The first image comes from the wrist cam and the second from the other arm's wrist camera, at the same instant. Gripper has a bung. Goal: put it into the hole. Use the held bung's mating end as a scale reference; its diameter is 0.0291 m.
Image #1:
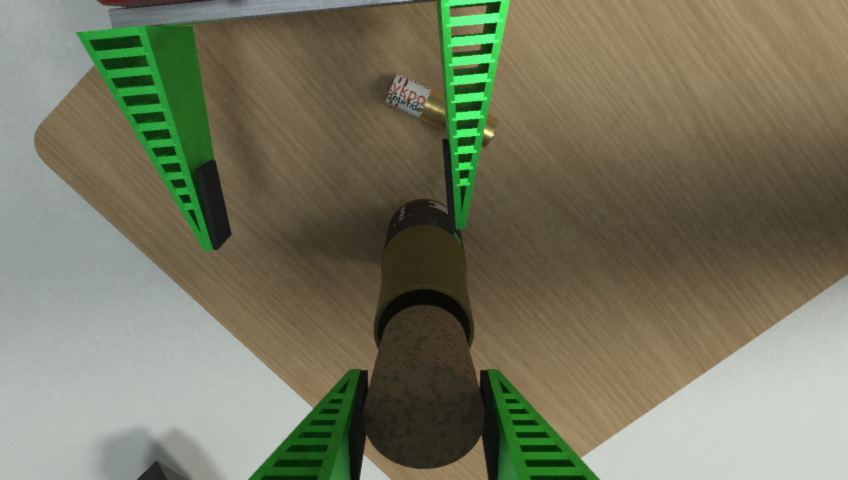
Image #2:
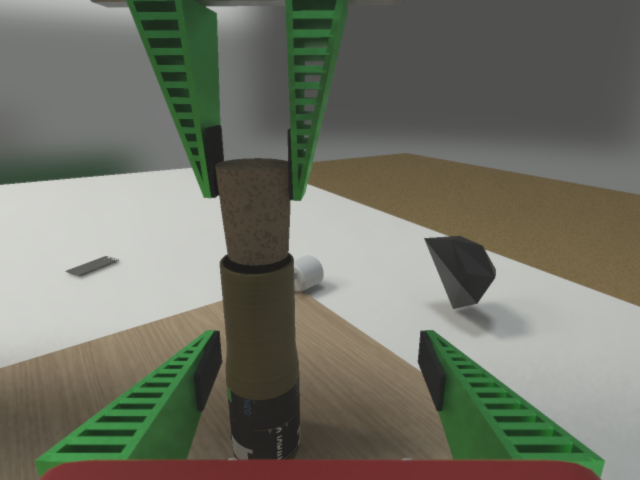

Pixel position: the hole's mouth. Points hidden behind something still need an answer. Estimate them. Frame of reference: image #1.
[423, 332]

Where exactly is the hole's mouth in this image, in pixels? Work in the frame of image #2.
[257, 259]

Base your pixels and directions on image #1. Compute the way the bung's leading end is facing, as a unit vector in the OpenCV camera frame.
[0.00, -0.31, 0.95]

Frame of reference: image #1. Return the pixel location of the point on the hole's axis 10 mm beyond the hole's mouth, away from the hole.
[423, 347]

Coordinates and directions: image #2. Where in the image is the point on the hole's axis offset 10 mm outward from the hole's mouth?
[256, 238]

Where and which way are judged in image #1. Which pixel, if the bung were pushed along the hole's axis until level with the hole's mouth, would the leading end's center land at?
[424, 340]

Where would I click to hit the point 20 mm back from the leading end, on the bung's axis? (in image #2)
[256, 209]

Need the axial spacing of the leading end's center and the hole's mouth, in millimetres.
1.8

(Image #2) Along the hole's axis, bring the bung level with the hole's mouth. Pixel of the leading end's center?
[258, 256]

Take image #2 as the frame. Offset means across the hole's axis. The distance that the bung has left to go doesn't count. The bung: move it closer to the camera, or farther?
Closer

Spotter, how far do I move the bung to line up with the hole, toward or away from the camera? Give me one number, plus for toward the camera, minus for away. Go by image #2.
+3.0 mm

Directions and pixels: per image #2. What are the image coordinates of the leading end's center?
[258, 253]

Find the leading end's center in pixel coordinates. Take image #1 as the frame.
[424, 343]

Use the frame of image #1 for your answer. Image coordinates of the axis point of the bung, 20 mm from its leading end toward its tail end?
[424, 377]
